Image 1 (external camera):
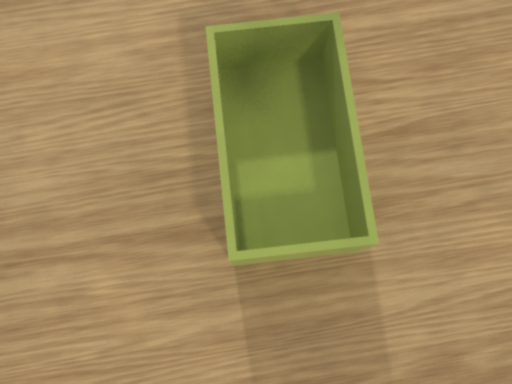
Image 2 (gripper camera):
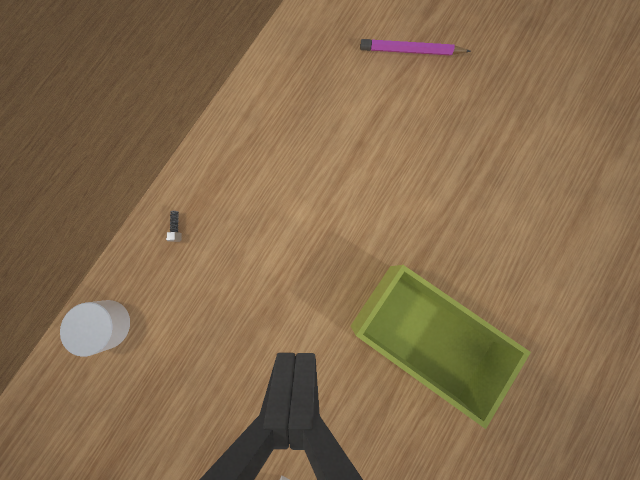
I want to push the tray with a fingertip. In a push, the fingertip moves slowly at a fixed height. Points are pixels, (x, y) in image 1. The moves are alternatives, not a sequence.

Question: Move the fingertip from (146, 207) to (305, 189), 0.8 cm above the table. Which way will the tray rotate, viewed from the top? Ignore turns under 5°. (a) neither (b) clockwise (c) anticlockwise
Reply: c

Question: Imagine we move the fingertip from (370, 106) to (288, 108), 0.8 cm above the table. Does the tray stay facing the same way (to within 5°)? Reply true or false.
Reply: false

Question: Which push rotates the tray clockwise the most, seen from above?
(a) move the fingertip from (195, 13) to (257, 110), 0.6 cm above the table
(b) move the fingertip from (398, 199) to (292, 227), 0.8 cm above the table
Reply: (b)

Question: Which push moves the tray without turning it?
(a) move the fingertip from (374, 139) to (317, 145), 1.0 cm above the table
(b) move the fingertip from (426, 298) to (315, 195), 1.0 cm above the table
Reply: (a)
